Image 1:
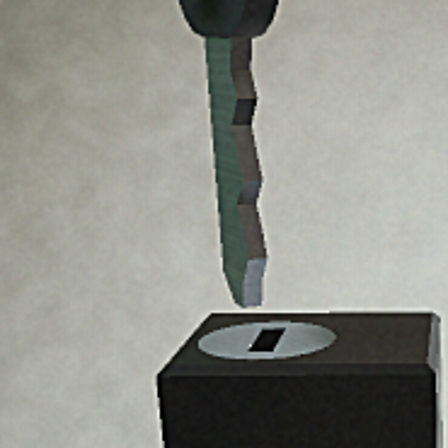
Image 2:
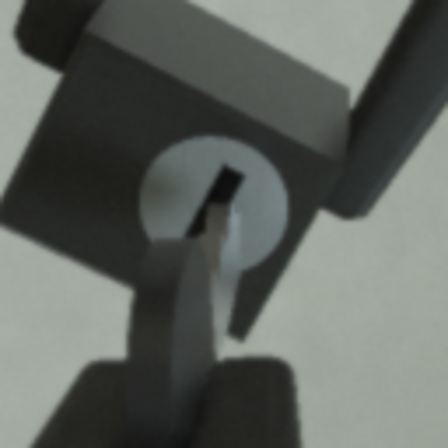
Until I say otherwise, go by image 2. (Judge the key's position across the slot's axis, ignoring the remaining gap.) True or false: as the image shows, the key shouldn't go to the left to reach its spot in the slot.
False

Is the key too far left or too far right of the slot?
right

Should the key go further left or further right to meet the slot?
left

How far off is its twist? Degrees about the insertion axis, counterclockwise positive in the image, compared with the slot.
+30

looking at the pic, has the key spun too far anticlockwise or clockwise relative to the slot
anticlockwise
